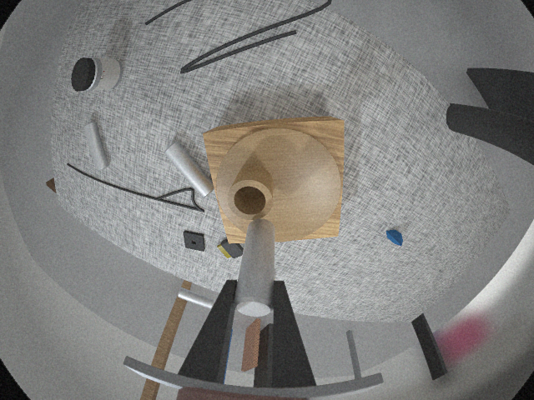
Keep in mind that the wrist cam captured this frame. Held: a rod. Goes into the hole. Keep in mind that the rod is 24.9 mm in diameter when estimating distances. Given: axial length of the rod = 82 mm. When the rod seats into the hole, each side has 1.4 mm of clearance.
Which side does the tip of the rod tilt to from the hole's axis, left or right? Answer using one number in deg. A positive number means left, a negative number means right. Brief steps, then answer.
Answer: Tip at (261, 228)
50 mm back along its center line: (257, 271)
If it were straight, that would be at (256, 269)
The difference has a component of 0.8 px right
At about 1.4 px/mm, that's 0.8 / 1.4 = 0.6 mm
Its rear end leans asin(0.6 / 50) = 1° that way, so its tip points left
Final answer: 1
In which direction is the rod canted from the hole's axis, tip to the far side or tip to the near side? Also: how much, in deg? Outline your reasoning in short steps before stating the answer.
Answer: If it were straight, the rod would be seen about 37° from end-on
It's seen about 39° from end-on
Its rear end leans 39 - 37 = 2° to the far side, so its tip points to the near side
Final answer: Near side, 2 degrees
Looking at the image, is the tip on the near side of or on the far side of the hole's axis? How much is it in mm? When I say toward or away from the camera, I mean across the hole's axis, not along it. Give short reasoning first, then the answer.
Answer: Tip at (261, 228), hole at (249, 201)
Gap along the axis ≈ 1.8 mm
Pushed straight in, it lands at (261, 227)
Its miss has a component of 23.4 px to the far side
Scale that way ≈ 0.94 px/mm
Offset = 23.4 / 0.94 = 24.9 mm
Final answer: Far side, 24.9 mm
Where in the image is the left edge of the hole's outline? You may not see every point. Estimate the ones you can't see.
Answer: (233, 198)
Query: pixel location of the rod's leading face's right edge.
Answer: (272, 230)
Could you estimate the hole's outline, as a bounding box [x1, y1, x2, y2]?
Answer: [233, 186, 265, 214]
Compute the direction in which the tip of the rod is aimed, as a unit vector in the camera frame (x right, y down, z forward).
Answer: [0.03, -0.49, 0.87]
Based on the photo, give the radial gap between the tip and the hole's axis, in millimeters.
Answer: 28.8 mm
